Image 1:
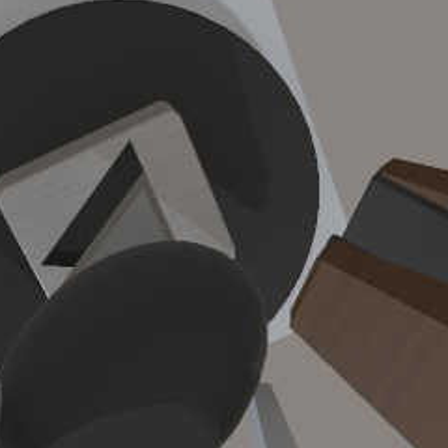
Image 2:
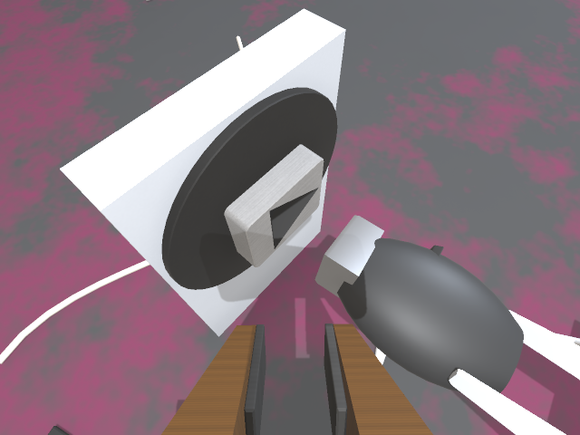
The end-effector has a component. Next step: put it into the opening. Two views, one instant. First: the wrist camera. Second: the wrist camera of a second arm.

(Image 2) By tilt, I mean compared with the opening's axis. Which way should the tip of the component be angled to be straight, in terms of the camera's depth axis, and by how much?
Away from the camera, 7°

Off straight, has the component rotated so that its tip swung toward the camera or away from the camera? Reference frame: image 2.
Toward the camera

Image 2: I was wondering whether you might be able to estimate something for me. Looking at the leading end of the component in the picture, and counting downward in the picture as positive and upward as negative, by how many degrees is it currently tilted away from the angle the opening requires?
+6°

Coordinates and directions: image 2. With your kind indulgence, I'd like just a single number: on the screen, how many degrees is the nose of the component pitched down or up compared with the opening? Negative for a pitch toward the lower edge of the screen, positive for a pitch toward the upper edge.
-6°

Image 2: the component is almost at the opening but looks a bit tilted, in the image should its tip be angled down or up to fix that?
its tip should be angled up.
